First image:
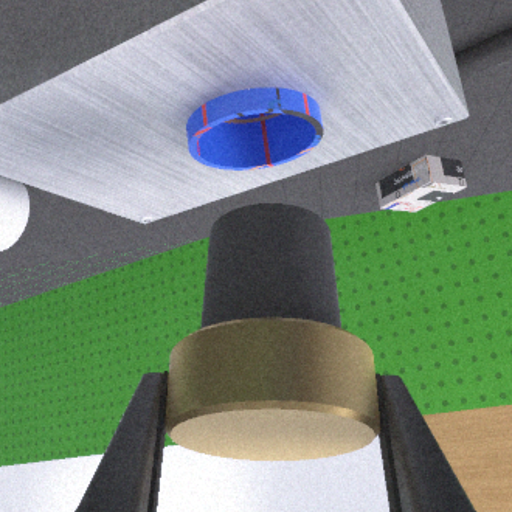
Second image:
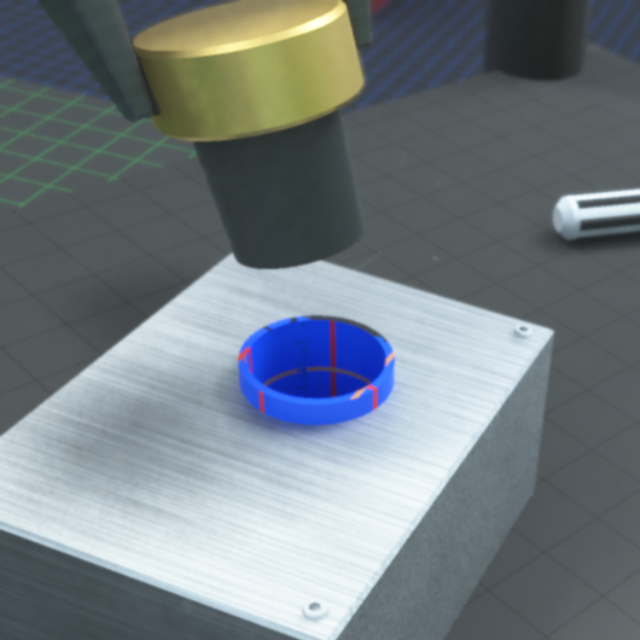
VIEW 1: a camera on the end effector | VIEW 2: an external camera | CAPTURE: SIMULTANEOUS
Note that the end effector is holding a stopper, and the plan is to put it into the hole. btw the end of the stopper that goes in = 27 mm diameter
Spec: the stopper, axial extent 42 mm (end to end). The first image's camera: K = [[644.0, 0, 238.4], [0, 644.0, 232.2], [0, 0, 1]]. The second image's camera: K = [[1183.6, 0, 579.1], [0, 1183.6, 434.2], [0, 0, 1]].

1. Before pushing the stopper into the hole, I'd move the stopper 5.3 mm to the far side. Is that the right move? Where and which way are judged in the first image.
Not yet. Swing the stopper's rear end 6 degrees right and 15 degrees to the far side, pivoting on its tip. Then make that move, and guide it straight in.
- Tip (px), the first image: (269, 236)
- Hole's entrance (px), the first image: (256, 142)
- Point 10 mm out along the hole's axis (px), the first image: (261, 182)
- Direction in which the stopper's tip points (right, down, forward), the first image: [0.02, -0.85, 0.52]
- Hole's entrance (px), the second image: (317, 357)
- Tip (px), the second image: (299, 240)
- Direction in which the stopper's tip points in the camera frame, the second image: [0.14, 0.84, 0.53]
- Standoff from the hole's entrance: 24.4 mm
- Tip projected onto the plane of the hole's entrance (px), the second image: (303, 345)
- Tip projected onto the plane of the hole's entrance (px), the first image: (255, 132)

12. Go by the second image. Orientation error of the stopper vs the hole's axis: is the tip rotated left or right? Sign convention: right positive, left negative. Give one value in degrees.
13

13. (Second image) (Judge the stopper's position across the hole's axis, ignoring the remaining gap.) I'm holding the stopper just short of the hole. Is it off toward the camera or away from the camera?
It's off away from the camera.

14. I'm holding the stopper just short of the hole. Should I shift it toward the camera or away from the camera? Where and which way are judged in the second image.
I should shift it toward the camera.
